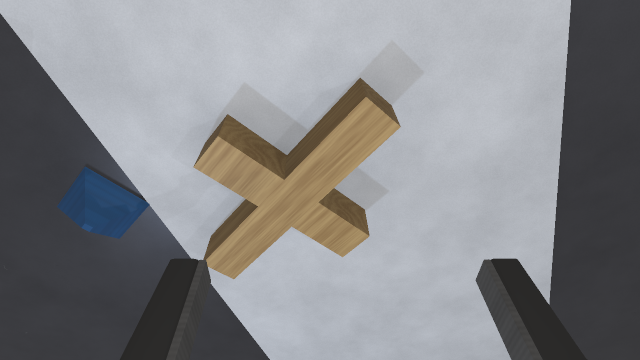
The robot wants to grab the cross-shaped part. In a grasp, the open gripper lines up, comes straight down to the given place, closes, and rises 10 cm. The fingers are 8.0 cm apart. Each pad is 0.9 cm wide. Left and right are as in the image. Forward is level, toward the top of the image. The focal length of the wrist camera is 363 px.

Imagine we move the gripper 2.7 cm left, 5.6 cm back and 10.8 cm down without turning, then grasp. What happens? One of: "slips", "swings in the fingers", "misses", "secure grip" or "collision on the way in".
secure grip

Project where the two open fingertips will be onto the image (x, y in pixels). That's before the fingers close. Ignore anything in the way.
(221, 195) and (350, 195)

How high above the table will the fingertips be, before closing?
1.7 cm
